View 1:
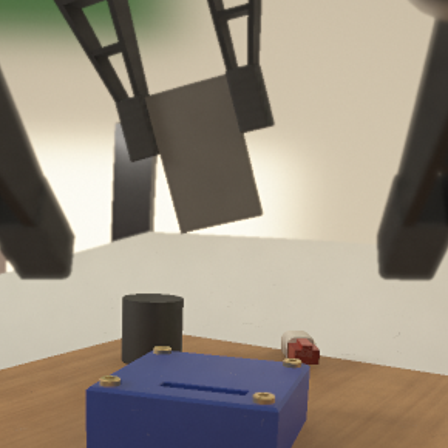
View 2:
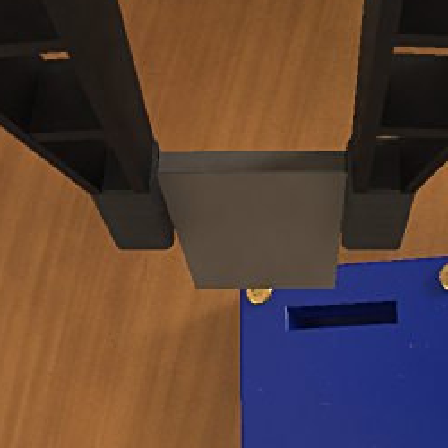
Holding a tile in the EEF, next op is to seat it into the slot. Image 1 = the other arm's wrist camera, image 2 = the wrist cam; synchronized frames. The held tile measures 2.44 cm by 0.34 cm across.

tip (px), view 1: (221, 224)
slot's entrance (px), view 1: (203, 388)
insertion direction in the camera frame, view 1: [-0.06, 0.97, 0.23]
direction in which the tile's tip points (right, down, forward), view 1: [0.24, 0.92, 0.31]
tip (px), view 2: (264, 279)
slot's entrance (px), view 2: (340, 314)
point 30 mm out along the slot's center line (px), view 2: (307, 287)
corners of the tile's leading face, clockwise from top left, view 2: (196, 270), (334, 270), (334, 289), (195, 288)
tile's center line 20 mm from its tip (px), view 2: (259, 230)
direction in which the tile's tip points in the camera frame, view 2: [0.00, 0.30, 0.95]
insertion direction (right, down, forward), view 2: [0.26, 0.15, 0.95]
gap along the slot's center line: 48 mm
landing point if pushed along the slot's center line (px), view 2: (328, 325)
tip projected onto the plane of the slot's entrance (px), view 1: (214, 387)
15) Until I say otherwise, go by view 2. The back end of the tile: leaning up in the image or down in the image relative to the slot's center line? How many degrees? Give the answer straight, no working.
9 degrees up
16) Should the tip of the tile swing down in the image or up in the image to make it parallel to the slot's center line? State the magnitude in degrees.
9 degrees up
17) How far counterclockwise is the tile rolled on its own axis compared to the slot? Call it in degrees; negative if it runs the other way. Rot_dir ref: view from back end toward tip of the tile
0
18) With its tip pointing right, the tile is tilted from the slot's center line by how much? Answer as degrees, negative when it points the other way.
-15
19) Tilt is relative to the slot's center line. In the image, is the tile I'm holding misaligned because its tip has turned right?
No
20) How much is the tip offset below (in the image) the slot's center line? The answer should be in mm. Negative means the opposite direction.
2
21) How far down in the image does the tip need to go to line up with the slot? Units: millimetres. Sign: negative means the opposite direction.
-2
